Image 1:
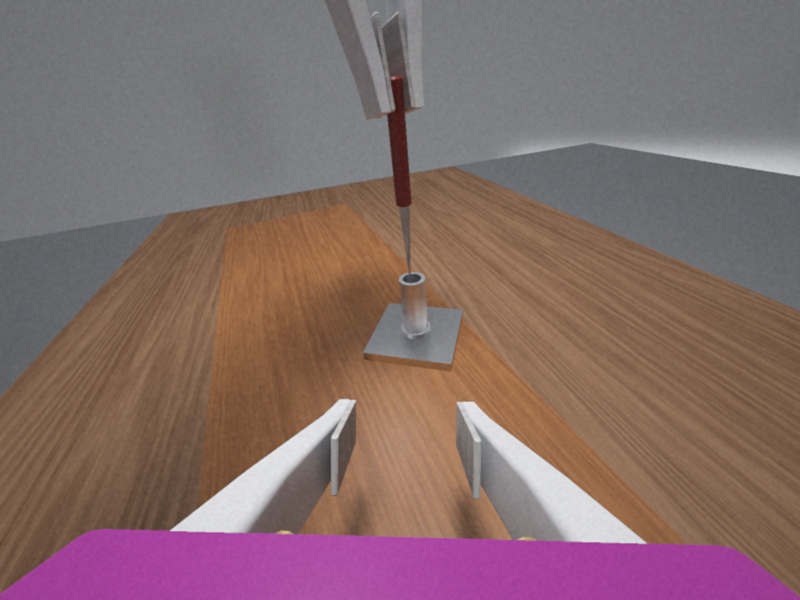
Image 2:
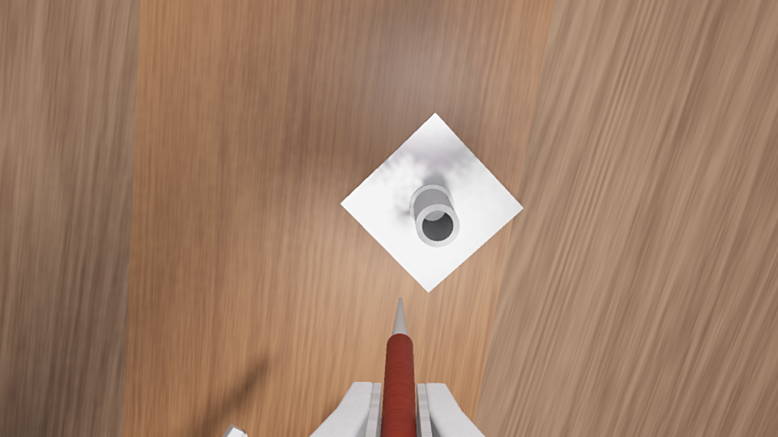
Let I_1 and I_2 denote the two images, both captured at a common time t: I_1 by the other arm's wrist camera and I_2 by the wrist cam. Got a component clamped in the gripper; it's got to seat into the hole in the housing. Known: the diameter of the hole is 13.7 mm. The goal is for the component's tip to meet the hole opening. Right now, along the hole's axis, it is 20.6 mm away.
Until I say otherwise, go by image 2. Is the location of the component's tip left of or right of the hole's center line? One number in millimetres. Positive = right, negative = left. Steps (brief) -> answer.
Tip at x=400, y=298, hole at x=437, y=226
Gap along the axis ≈ 20.6 mm
Pushed straight in, it lands at x=400, y=282
Its miss has a component of 43.1 px left
Scale that way ≈ 2.29 px/mm
Offset = 43.1 / 2.29 = 18.8 mm
=> -18.8
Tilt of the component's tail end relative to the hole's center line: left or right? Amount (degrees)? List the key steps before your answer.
Tip at x=400, y=298
50 mm back along its center line: x=399, y=353
If it were straight, that would be at x=400, y=353
The difference has a component of 0.3 px left
At about 3.17 px/mm, that's 0.3 / 3.17 = 0.1 mm
Its tail end leans asin(0.1 / 50) = 0° that way
=> 0 degrees
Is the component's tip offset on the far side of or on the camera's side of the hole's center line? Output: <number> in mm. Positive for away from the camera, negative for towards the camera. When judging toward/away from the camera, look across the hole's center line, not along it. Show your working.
Image 2: tip at x=400, y=298, hole at x=437, y=226
Image 1: tip at x=409, y=273, hole at x=411, y=278
Let g be the gap along the axis, d the offset away from image 2's camera, and s the offset to the right in image 2
s ≈ -18.8 mm
In image 2 it looks 24.0 mm out along the axis: 0.23 g + 0.96 d + 0.17 s = 24.0
In image 1 it looks 2.9 mm out along the axis: 0.87 g - 0.4 d + 0.3 s = 2.9
Solving: g = 20.6 mm, d = 23.4 mm
=> 23.4
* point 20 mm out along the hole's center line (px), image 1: x=409, y=253
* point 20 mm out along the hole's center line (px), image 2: x=440, y=237
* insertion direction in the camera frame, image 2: [0.02, -0.21, 0.98]
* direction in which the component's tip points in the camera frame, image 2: [0.03, -0.21, 0.98]
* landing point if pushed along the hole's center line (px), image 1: x=412, y=301
